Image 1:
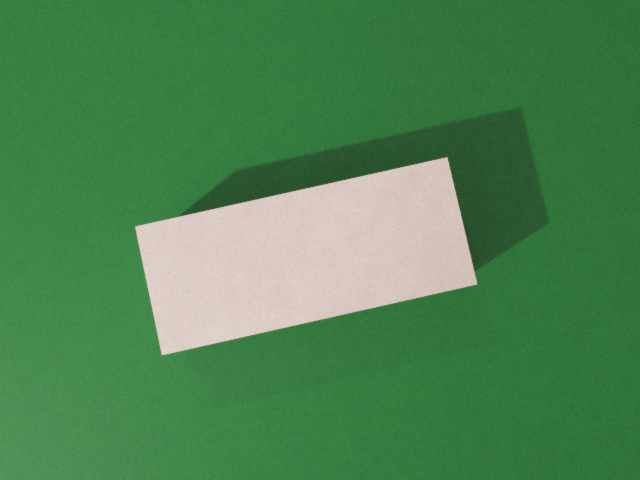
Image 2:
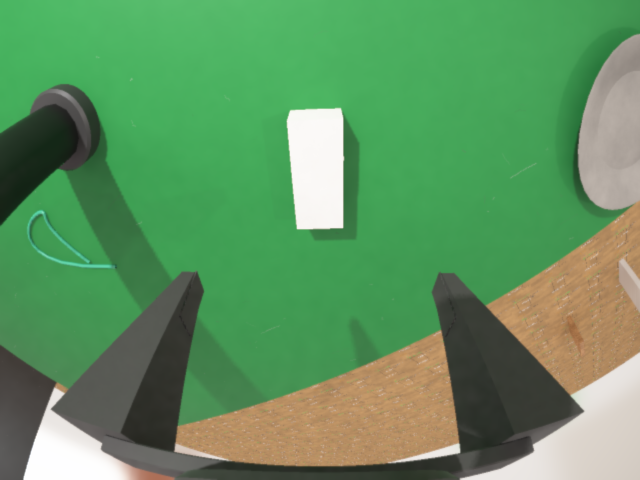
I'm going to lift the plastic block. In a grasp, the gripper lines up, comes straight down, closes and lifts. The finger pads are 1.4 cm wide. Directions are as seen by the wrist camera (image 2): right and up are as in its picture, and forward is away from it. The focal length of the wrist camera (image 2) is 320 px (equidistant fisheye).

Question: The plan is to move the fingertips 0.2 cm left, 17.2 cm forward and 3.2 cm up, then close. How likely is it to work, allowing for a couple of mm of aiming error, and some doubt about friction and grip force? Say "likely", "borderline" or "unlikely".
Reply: borderline
